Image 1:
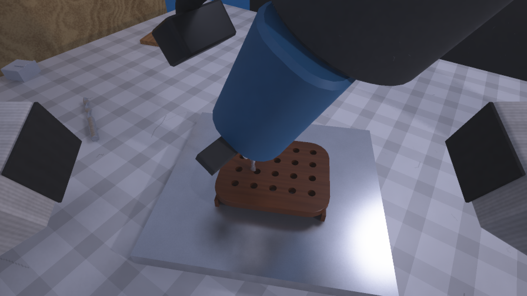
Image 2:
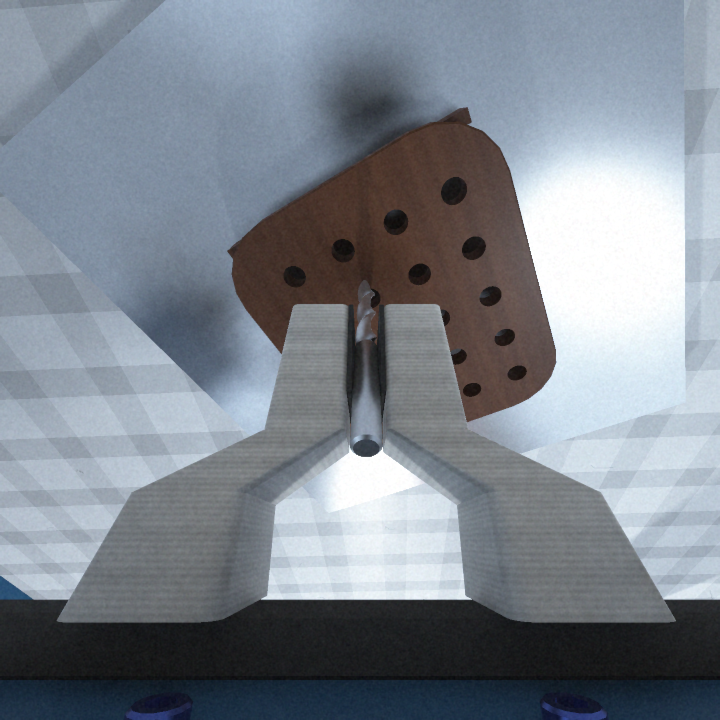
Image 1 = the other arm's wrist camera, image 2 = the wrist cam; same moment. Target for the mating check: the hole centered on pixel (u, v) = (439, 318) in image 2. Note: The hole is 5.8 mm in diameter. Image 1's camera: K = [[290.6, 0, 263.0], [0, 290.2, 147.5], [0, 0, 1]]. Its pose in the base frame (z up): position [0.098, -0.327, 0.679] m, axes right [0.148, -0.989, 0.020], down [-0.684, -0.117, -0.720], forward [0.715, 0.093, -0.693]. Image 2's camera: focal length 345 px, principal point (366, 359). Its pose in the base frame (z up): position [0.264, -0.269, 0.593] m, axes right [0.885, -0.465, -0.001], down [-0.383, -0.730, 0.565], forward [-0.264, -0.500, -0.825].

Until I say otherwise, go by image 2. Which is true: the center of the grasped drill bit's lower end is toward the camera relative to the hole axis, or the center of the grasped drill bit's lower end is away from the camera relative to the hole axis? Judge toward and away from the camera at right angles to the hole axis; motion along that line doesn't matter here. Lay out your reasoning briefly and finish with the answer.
Image 2: leading end at (366, 287), hole at (439, 318)
Image 1: leading end at (252, 170), hole at (277, 160)
Let g be the gap along the axis, d the offset away from image 2's camera, and s the offset to the right in image 2
s ≈ -17.4 mm
In image 2 it looks -14.4 mm out along the axis: 0.5 g + 0.85 d + 0.15 s = -14.4
In image 1 it looks -9.0 mm out along the axis: 0.69 g - 0.21 d + 0.69 s = -9.0
Solving: g = 0.1 mm, d = -13.9 mm
=> toward

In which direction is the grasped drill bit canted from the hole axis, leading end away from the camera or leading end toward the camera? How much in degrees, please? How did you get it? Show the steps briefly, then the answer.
If it were straight, the grasped drill bit would be seen about 23° from end-on
It's seen about 22° from end-on
Its back end leans 23 - 22 = 1° toward the camera, so its leading end points away from the camera
=> away, 1 deg
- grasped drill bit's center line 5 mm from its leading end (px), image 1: (252, 165)
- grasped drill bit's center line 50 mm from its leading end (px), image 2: (366, 423)
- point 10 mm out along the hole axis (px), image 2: (446, 337)
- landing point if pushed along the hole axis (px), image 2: (366, 287)
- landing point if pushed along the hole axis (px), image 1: (252, 170)

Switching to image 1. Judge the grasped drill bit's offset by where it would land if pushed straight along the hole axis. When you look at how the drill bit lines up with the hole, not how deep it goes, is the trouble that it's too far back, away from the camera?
No

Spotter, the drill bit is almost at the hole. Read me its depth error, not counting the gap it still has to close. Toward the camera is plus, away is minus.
+11.5 mm

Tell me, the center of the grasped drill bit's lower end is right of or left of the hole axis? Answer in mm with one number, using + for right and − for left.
-19.1
